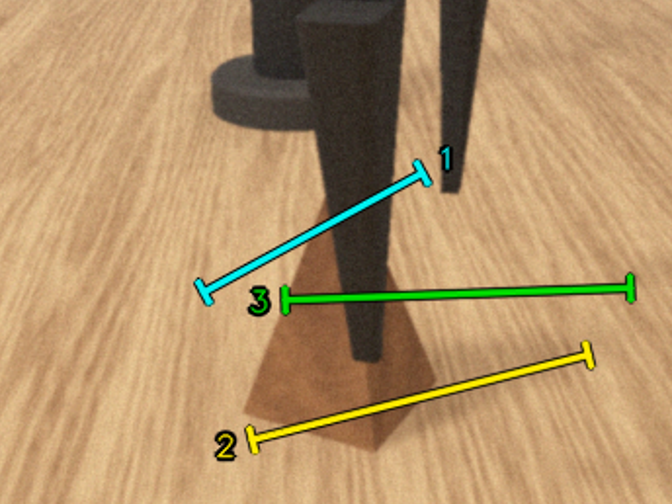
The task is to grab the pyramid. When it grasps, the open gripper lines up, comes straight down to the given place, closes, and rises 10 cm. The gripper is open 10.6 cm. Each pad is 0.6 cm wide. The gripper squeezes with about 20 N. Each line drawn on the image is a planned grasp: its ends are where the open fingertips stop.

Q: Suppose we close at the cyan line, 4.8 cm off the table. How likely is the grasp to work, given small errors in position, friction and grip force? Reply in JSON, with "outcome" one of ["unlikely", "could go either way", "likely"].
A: {"outcome": "unlikely"}
